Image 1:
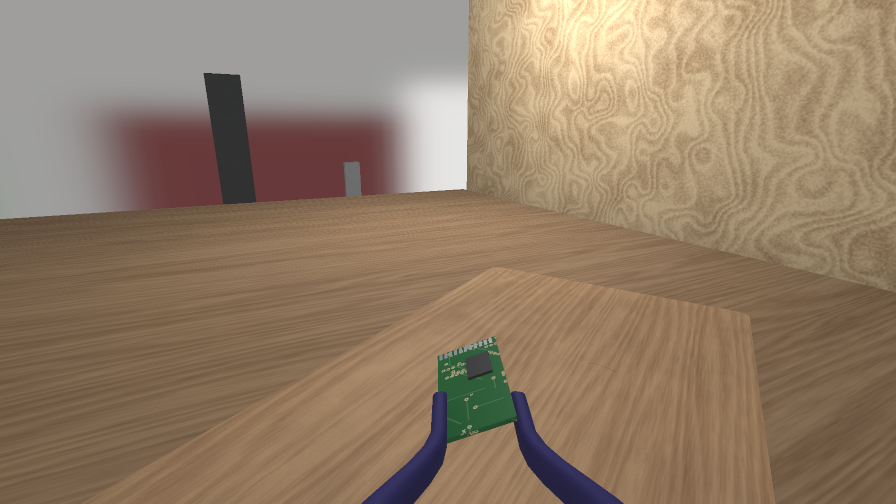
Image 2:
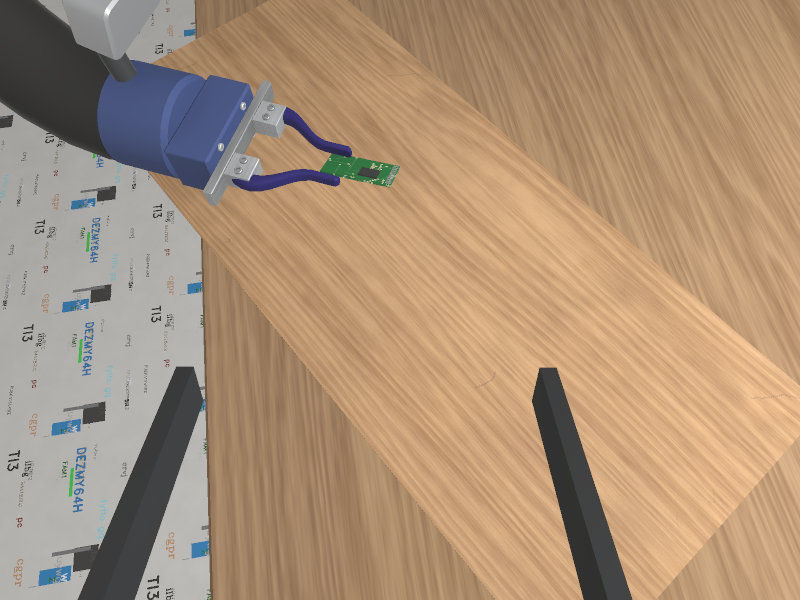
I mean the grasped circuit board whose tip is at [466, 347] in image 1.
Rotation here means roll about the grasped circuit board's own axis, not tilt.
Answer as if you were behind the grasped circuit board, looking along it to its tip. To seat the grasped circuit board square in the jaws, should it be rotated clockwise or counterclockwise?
clockwise
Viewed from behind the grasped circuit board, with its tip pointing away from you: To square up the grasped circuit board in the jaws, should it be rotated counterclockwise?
no
